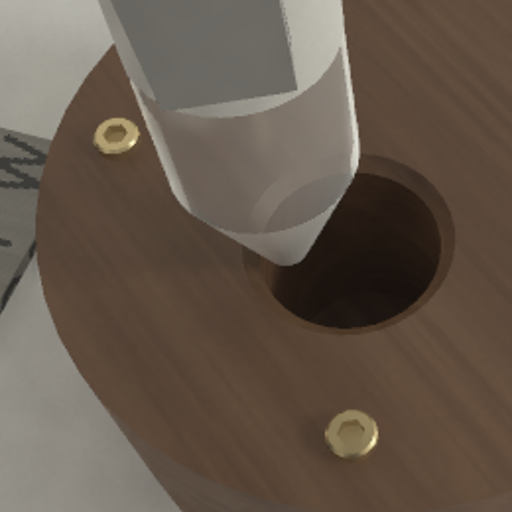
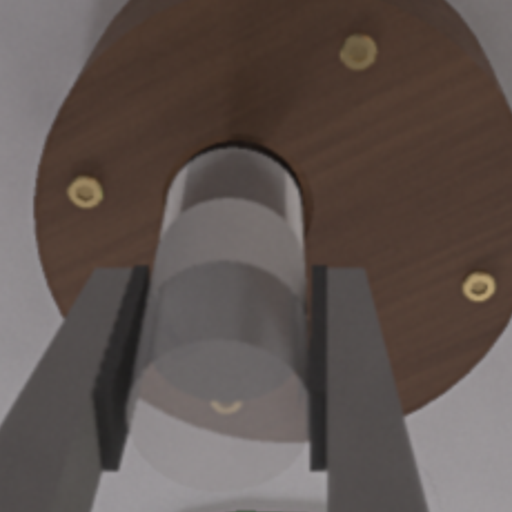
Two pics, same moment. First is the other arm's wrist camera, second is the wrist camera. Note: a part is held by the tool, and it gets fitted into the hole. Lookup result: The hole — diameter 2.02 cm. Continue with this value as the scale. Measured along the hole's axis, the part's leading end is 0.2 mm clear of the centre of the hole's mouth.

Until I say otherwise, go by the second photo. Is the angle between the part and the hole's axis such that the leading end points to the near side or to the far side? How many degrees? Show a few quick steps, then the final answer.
If it were straight, the part would be seen about 22° from end-on
It's seen about 22° from end-on
Its tail end leans 22 - 22 = 0°
Answer: 0°
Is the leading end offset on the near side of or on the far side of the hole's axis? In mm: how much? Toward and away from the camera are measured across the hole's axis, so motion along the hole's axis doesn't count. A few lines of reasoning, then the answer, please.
The second photo: leading end at (237, 165), hole at (238, 205)
The first photo: leading end at (287, 247), hole at (348, 240)
Let g be the gap along the axis, d the offset away from the second photo's camera, and s the offset to the right in the second photo
s ≈ -0.9 mm
In the second photo it looks -6.0 mm out along the axis: 0.41 g + 0.91 d + 0.01 s = -6.0
In the first photo it looks 0.4 mm out along the axis: 0.53 g - 0.15 d + 0.83 s = 0.4
Solving: g = 0.3 mm, d = -6.7 mm
Answer: Near side, 6.7 mm
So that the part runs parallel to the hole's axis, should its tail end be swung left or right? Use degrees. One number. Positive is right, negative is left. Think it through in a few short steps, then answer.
Leading end at (237, 165)
50 mm back along its center line: (225, 332)
If it were straight, that would be at (213, 330)
The difference has a component of 12.7 px right
At about 8.83 px/mm, that's 12.7 / 8.83 = 1.4 mm
Its tail end leans asin(1.4 / 50) = 2° that way, so its leading end points left
Answer: -2
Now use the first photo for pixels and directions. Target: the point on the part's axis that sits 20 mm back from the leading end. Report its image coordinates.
(257, 132)
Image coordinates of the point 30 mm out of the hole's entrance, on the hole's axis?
(316, 58)
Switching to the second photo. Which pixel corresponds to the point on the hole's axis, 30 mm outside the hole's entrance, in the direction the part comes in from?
(225, 298)
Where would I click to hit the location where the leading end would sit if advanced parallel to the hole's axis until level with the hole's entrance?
(237, 164)
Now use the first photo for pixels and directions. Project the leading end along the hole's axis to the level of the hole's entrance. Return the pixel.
(287, 248)
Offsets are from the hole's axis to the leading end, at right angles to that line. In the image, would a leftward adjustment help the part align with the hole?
No
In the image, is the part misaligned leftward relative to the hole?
Yes
